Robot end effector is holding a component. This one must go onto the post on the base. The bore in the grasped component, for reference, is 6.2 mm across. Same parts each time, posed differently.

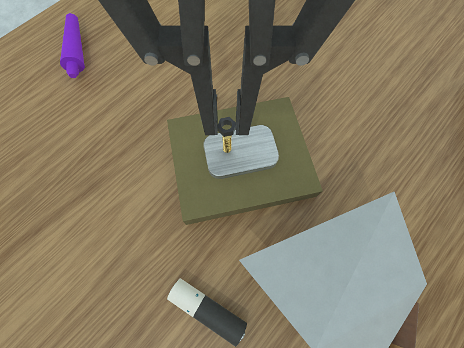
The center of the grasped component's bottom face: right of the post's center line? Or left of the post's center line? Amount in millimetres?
0.0 mm
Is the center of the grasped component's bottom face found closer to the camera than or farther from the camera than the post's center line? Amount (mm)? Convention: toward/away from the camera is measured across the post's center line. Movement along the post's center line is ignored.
closer, 2.4 mm

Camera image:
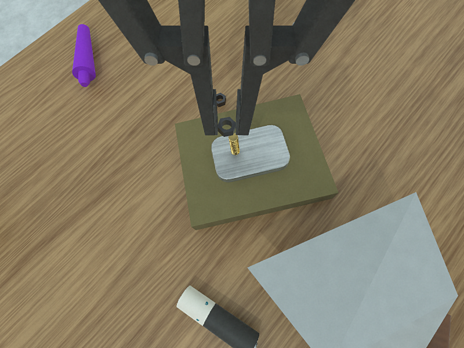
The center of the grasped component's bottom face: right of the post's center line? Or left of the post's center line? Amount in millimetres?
left, 3.1 mm
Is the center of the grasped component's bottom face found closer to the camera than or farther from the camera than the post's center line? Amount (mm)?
farther, 1.9 mm

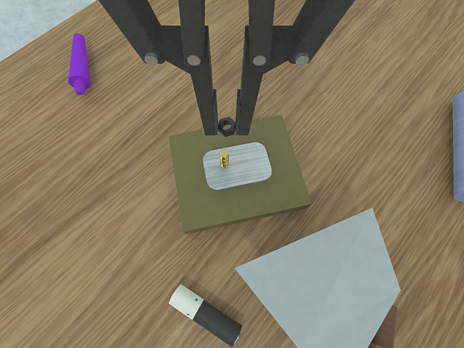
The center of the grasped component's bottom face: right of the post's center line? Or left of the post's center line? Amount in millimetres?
right, 2.5 mm
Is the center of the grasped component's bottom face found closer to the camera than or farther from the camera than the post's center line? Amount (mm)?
farther, 1.3 mm

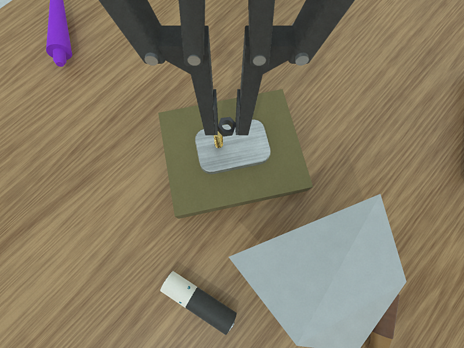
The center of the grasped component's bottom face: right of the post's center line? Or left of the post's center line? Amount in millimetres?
right, 4.9 mm
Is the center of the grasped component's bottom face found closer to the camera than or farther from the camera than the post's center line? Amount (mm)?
closer, 2.8 mm

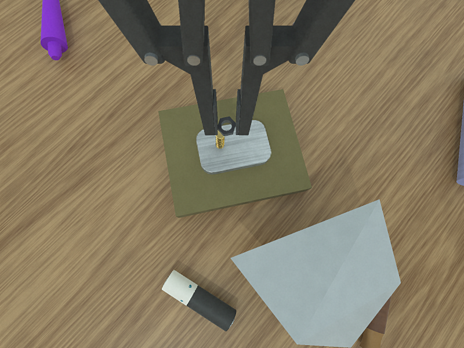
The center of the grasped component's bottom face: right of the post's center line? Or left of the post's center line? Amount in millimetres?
right, 3.7 mm
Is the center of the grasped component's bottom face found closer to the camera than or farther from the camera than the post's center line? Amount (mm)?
closer, 0.3 mm

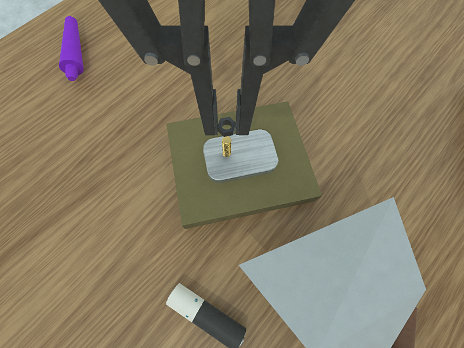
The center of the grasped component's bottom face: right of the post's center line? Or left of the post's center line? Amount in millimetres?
0.0 mm
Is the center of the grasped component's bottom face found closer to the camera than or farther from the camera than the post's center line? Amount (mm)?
0.0 mm

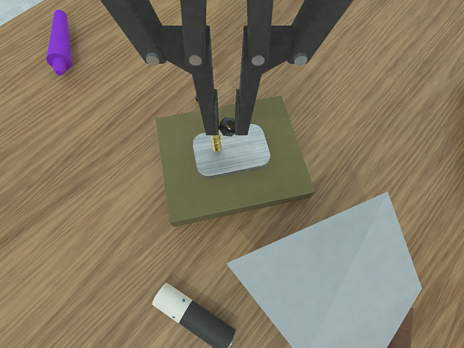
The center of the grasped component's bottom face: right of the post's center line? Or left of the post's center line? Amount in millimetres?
right, 6.2 mm
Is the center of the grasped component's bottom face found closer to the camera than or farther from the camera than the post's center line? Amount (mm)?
closer, 1.0 mm

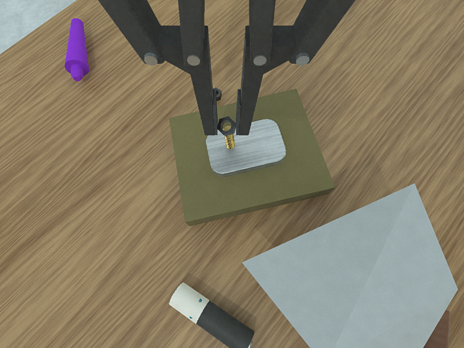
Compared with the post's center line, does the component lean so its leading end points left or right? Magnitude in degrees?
right, 11°
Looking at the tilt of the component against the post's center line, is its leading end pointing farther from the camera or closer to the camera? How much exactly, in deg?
farther, 19°
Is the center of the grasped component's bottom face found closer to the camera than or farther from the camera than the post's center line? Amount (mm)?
farther, 0.1 mm
